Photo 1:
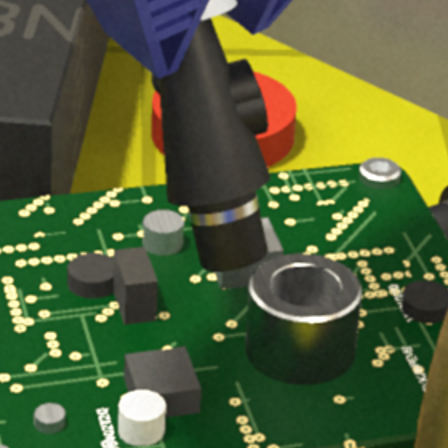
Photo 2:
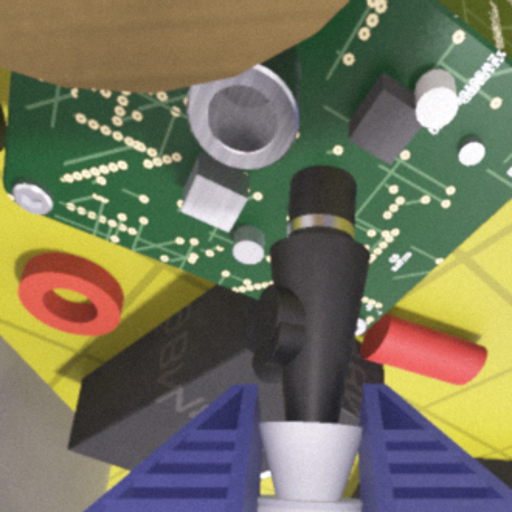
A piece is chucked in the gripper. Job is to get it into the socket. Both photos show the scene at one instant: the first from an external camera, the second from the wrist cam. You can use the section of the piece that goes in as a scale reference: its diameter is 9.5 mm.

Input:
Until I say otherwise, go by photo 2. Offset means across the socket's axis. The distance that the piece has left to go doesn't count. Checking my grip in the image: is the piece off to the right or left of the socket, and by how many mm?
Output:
Right, 12 mm
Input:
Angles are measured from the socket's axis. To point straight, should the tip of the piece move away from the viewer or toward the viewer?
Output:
away
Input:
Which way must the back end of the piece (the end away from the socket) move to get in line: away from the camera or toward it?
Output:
Toward it
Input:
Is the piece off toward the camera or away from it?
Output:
away
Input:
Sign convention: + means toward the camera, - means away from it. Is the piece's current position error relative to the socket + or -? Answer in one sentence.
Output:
The error is -.
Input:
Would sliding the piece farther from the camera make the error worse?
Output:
Yes
